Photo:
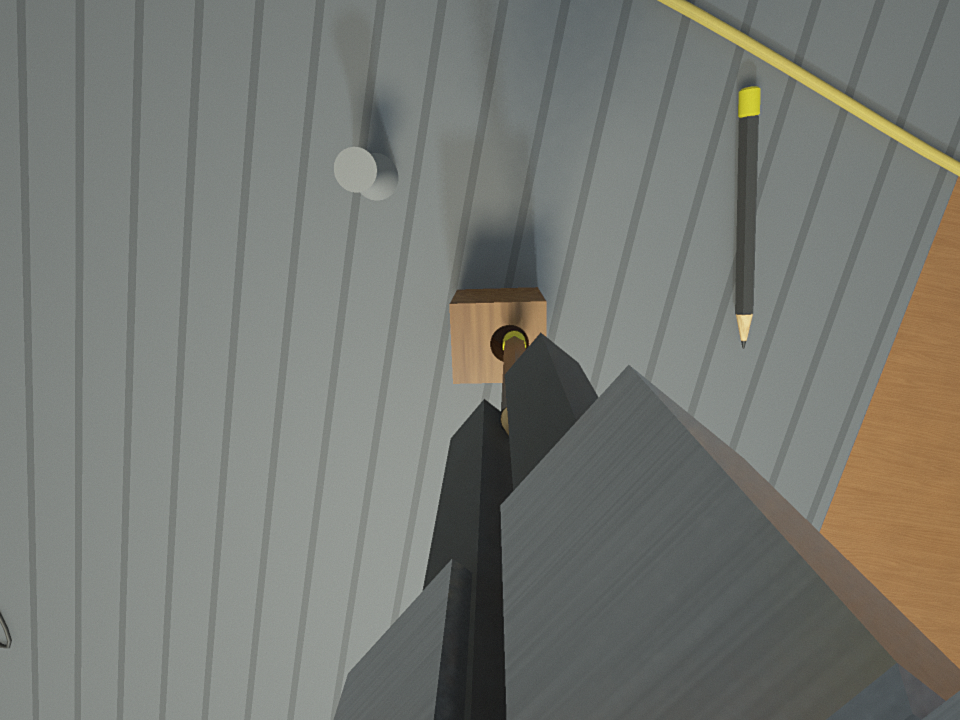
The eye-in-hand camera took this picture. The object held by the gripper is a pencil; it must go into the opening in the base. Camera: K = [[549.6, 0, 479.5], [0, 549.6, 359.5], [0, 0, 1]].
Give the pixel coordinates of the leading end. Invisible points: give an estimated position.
(514, 341)
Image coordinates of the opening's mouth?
(509, 344)
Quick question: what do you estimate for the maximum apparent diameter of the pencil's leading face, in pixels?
17 px
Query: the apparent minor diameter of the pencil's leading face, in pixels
16 px
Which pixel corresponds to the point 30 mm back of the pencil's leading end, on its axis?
(514, 356)
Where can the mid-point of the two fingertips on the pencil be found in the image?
(513, 400)
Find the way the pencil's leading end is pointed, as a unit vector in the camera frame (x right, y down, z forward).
[0.05, -0.21, 0.98]
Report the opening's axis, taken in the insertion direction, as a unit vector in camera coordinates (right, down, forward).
[0.03, -0.25, 0.97]
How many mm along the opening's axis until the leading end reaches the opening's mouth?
Unclear from nearly end-on: roughly 0 to 12 mm. A side view would help.
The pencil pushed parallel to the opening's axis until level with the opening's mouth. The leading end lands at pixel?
(513, 338)
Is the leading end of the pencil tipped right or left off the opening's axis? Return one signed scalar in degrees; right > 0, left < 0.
+1
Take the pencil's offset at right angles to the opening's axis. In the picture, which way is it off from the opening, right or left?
right
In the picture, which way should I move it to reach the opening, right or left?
left
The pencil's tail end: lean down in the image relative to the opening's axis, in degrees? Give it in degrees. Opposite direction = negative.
-2
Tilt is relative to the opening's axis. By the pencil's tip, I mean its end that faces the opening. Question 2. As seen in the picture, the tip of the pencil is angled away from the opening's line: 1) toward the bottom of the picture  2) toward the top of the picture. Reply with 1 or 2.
1
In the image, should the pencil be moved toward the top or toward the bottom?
Bottom
